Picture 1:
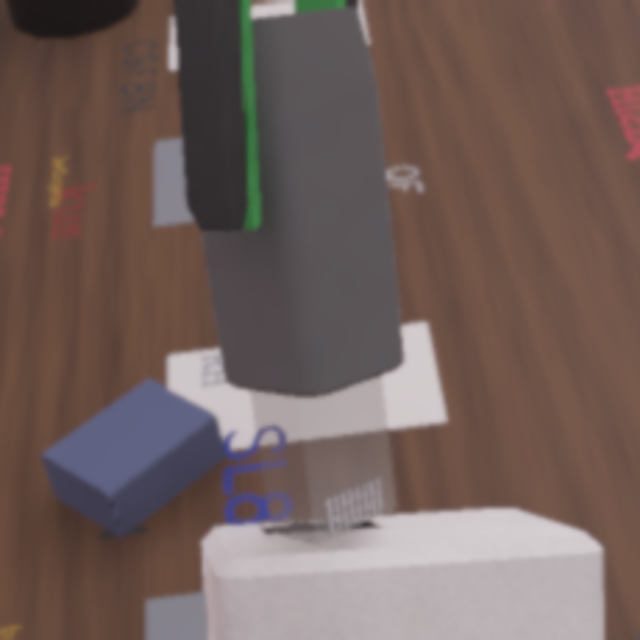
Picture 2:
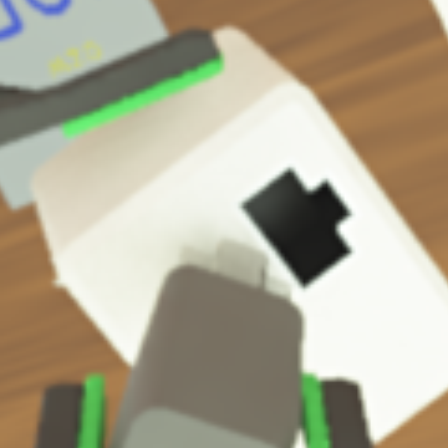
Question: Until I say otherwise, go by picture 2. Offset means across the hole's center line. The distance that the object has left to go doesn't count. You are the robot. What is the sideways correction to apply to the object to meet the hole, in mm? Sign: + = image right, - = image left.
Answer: +7.5 mm
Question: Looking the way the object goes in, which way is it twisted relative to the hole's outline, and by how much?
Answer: Counterclockwise, 35°
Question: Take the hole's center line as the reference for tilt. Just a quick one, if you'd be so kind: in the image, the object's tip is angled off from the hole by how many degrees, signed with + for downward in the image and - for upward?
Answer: -2°
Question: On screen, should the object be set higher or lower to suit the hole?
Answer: higher
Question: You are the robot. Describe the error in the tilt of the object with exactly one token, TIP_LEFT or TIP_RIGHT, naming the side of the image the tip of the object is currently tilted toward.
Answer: TIP_RIGHT
